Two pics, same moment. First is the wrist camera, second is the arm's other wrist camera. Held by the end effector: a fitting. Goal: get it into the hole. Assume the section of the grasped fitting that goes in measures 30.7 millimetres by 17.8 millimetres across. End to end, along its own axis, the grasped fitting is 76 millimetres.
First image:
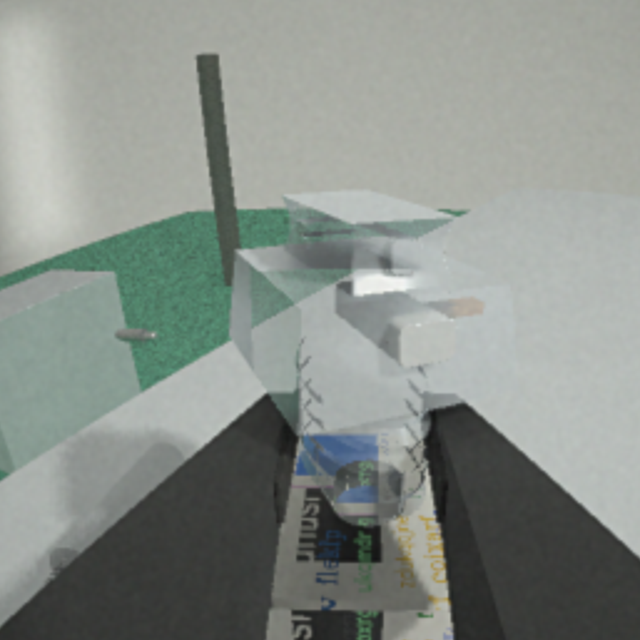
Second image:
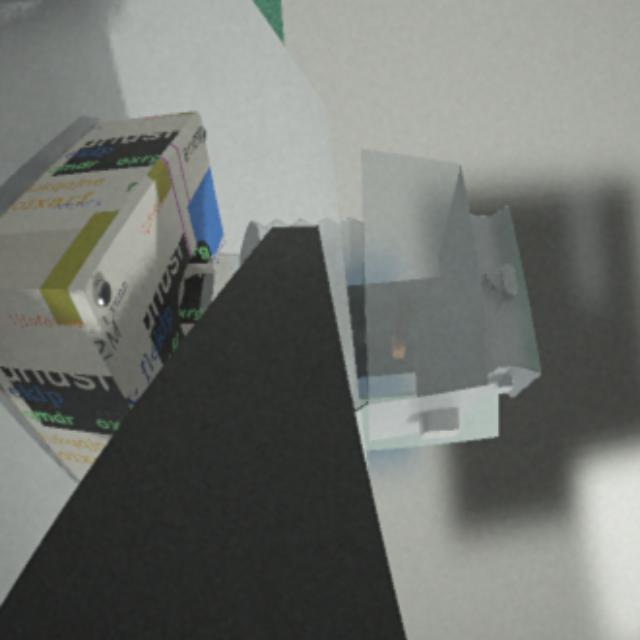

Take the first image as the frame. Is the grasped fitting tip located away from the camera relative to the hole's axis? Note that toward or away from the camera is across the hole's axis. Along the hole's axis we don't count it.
No
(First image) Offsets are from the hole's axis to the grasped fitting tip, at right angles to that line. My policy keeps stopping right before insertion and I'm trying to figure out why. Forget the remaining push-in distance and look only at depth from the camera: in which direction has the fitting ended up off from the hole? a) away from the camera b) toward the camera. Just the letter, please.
b
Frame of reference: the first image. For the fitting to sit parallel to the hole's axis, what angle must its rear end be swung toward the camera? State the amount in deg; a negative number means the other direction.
0
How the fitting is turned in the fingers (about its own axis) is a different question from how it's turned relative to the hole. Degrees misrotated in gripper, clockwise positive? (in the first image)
-24°
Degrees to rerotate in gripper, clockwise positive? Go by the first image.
+24°
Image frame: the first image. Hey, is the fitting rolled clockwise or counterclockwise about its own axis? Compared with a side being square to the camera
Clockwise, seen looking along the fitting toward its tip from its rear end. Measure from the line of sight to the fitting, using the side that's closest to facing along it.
Counterclockwise
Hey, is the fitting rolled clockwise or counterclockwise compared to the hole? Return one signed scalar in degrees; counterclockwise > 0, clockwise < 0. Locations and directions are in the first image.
24
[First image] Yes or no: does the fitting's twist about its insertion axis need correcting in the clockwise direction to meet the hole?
Yes
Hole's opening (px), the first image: [368, 490]
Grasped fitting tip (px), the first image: [358, 493]
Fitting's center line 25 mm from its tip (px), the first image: [359, 410]
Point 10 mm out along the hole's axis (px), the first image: [369, 461]
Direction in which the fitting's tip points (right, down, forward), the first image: [0.00, 0.90, 0.44]
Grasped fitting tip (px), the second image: [211, 311]
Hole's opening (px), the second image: [198, 289]
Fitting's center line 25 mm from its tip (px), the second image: [309, 310]
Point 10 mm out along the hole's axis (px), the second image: [232, 288]
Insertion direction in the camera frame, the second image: [-1.00, 0.03, -0.02]
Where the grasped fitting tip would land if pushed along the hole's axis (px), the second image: [184, 311]
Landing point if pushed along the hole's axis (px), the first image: [358, 515]
